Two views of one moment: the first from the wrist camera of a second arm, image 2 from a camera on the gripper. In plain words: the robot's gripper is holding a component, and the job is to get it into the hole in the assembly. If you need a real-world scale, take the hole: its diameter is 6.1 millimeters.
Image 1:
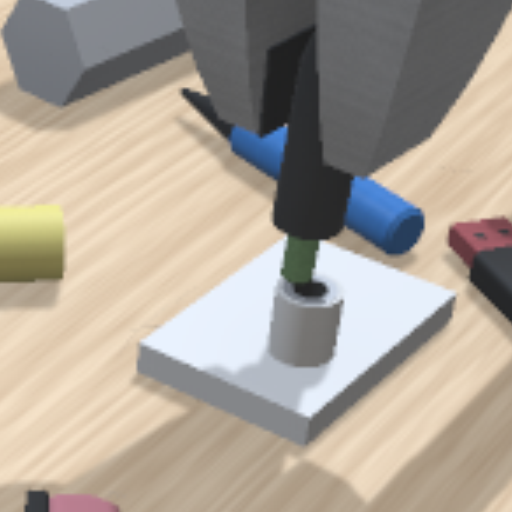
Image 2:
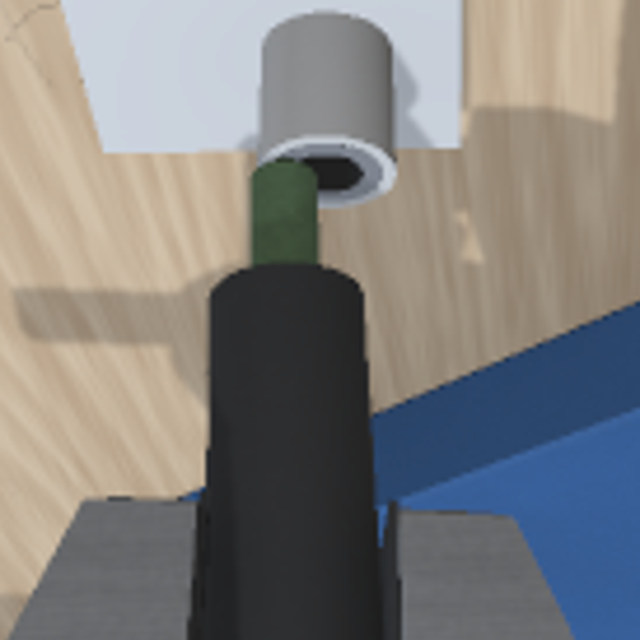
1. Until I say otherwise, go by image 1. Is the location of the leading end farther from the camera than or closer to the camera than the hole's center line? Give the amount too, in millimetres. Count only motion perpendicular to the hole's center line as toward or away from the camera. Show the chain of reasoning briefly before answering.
Image 1: leading end at (296, 278), hole at (310, 289)
Image 2: leading end at (283, 170), hole at (326, 173)
Let g be the gap along the axis, d the offset away from image 1's camera, and s the offset to the right in image 1
s ≈ -2.7 mm
In image 1 it looks 1.5 mm out along the axis: 0.86 g + 0.51 d = 1.5
In image 2 it looks -0.2 mm out along the axis: 0.87 g - 0.43 d - 0.25 s = -0.2
Solving: g = 0.2 mm, d = 2.5 mm
=> farther, 2.5 mm
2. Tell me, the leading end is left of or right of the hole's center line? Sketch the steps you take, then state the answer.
Leading end at (296, 278), hole at (310, 289)
Gap along the axis ≈ 0.2 mm
Pushed straight in, it lands at (295, 279)
Its miss has a component of 16.0 px left
Scale that way ≈ 5.97 px/mm
Offset = 16.0 / 5.97 = 2.7 mm
=> left
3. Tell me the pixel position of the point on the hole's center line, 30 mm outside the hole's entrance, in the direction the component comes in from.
(336, 124)
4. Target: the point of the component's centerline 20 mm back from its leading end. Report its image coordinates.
(317, 172)
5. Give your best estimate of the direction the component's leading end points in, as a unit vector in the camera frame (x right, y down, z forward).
[-0.04, 0.74, 0.67]
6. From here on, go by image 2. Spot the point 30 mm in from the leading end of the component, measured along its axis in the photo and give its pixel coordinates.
(292, 569)
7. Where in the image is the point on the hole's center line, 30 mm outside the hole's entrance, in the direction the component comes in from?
(325, 571)
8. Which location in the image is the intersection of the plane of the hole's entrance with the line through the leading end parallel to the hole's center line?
(283, 167)
